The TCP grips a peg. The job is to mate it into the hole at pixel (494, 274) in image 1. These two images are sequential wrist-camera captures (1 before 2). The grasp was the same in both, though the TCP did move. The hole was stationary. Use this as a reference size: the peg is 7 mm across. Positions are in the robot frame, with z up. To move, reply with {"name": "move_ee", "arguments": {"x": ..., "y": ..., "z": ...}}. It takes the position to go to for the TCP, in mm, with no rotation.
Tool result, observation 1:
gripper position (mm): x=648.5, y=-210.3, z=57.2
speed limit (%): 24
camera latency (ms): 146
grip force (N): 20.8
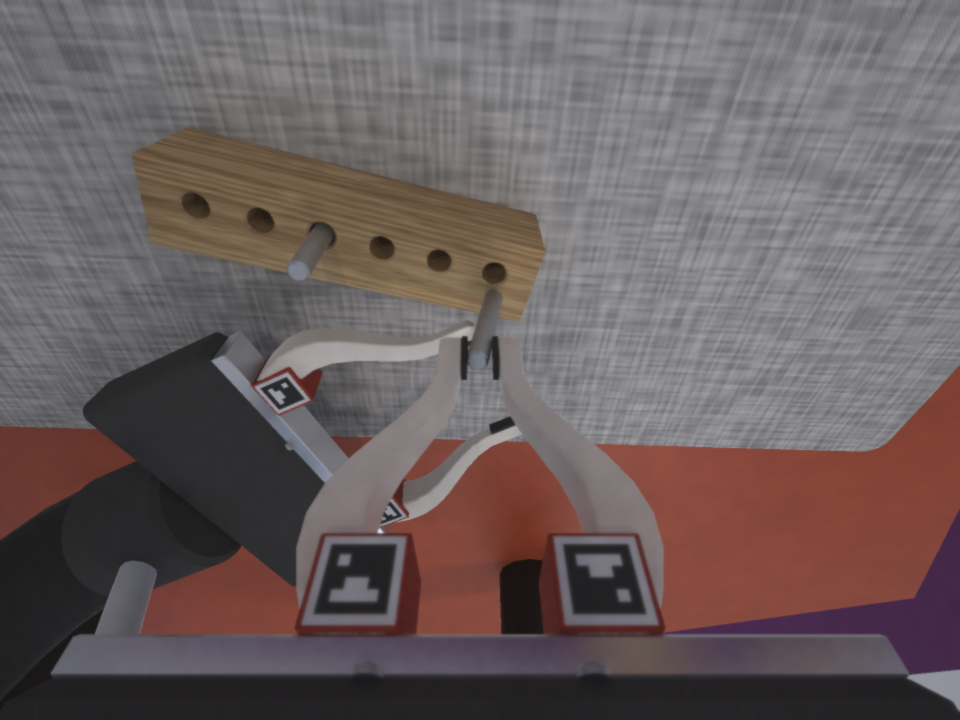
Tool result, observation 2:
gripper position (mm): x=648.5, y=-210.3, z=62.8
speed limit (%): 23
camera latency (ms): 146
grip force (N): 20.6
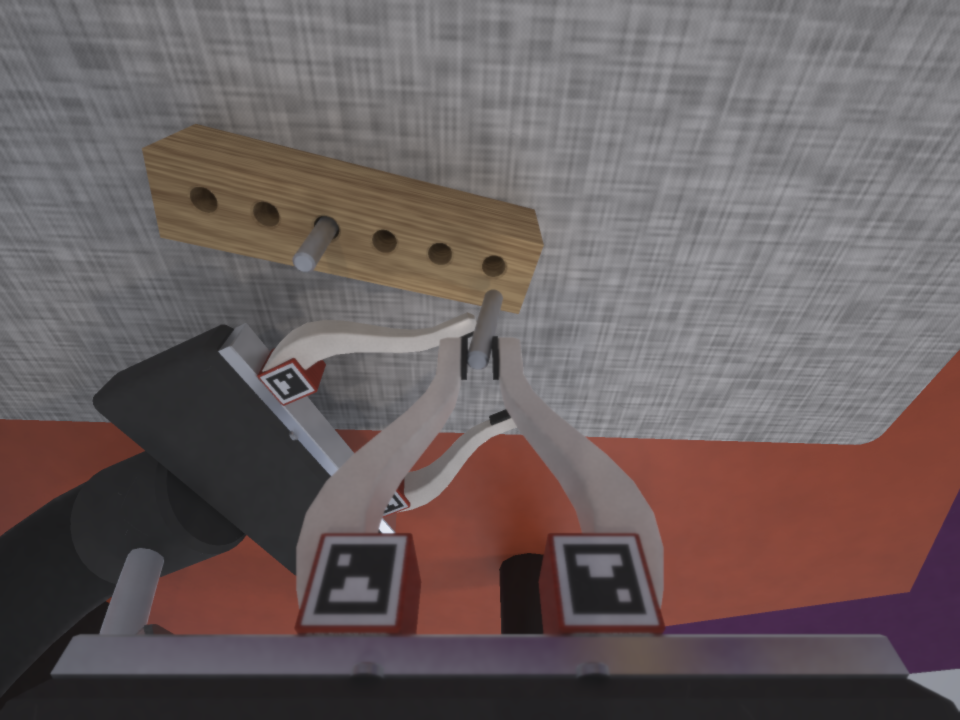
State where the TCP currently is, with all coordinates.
x=648.5, y=-210.3, z=62.8

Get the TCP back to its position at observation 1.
{"name": "move_ee", "arguments": {"x": 648.5, "y": -210.3, "z": 57.2}}

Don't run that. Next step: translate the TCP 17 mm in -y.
{"name": "move_ee", "arguments": {"x": 648.5, "y": -227.3, "z": 62.8}}
